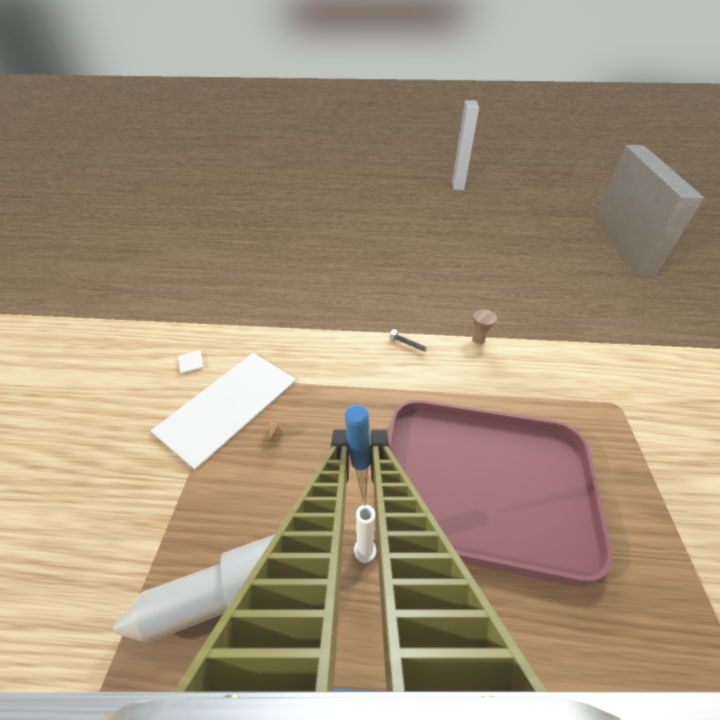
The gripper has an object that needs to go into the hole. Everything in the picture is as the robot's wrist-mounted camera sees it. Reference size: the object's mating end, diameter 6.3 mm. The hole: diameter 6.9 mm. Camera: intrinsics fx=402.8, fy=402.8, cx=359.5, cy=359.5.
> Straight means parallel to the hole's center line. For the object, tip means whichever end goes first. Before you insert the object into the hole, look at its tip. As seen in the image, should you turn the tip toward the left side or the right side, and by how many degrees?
The left side, 2 degrees

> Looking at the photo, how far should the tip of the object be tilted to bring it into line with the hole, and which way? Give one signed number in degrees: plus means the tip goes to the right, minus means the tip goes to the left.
-2°

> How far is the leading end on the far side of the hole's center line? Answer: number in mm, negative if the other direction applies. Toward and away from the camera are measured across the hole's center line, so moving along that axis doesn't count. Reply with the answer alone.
+0.4

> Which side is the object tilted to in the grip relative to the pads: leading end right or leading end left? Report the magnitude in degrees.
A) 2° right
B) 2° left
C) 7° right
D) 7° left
A

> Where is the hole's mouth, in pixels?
x=365, y=514

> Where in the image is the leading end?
x=365, y=506

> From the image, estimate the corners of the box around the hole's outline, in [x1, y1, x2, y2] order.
[359, 507, 371, 520]

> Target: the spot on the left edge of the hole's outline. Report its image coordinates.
x=359, y=513

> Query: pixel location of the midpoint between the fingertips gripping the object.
x=359, y=448

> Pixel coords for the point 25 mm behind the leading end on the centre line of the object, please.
x=363, y=488

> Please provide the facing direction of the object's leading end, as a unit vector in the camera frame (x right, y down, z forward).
[0.04, 0.63, 0.77]

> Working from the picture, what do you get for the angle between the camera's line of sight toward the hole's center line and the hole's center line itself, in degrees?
23

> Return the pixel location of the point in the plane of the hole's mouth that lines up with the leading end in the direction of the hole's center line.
x=364, y=513

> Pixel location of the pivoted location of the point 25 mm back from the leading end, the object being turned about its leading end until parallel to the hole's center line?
x=365, y=483
